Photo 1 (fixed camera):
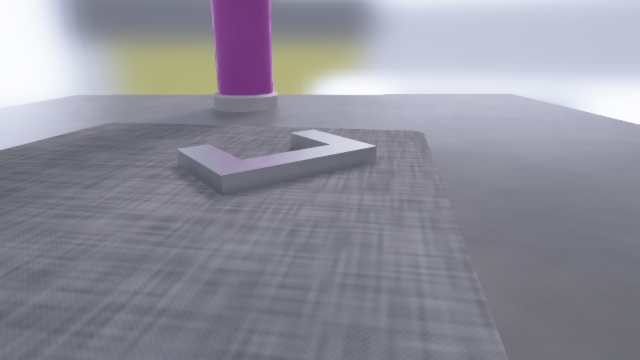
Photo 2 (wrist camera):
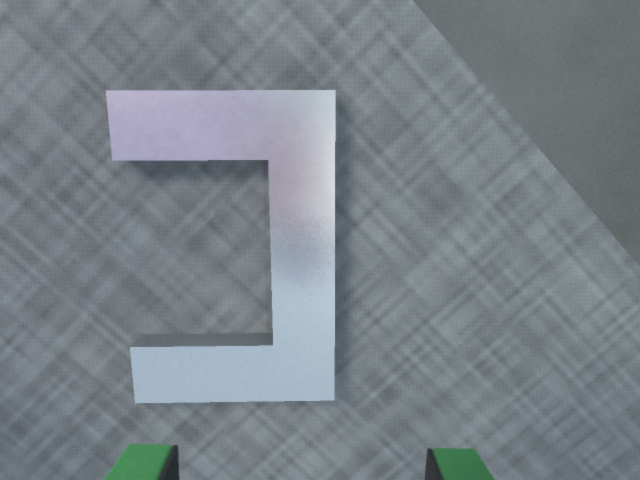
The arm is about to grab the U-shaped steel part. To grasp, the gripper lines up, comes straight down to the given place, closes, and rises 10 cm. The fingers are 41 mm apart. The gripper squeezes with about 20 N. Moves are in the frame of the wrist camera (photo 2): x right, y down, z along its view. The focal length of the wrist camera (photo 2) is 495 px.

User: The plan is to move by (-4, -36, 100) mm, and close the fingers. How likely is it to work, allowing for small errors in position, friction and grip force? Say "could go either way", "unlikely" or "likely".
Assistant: likely

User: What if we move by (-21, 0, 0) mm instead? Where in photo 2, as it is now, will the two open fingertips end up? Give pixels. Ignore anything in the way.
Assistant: (53, 471) and (300, 474)
